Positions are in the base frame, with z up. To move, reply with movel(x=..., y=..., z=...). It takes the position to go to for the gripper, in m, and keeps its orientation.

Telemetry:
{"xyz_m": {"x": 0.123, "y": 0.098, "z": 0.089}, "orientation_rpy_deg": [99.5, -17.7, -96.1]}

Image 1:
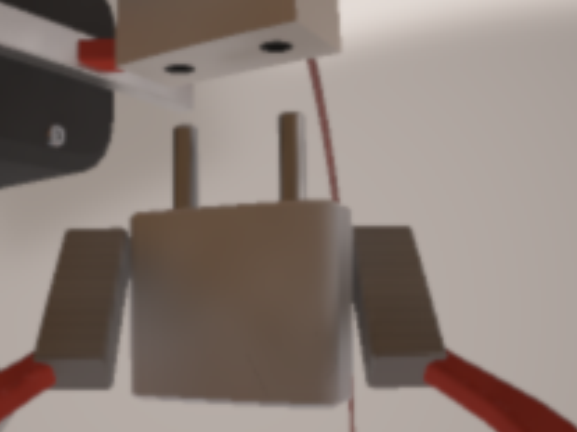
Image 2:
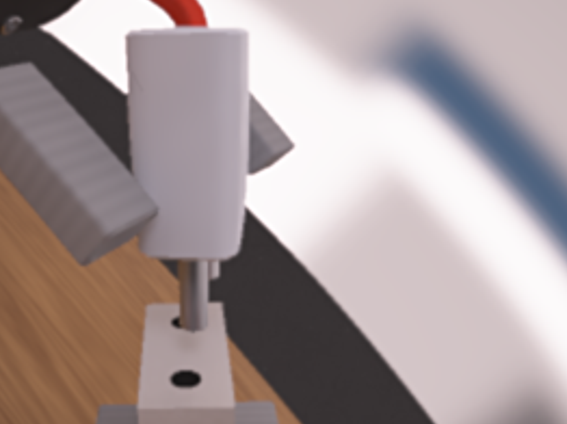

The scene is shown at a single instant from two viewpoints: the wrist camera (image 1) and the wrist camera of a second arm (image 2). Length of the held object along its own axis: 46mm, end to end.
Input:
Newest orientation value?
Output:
[99.5, -17.7, -96.1]
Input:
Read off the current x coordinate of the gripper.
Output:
0.123 m
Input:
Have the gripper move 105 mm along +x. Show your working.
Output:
Now at {"x": 0.123, "y": 0.098, "z": 0.089}
Move by {"x": 0.105, "y": 0.000, "z": 0.000}
x: 0.123 + 0.105 = 0.228
y: 0.098 + 0.000 = 0.098
z: 0.089 + 0.000 = 0.089
Answer: movel(x=0.228, y=0.098, z=0.089)
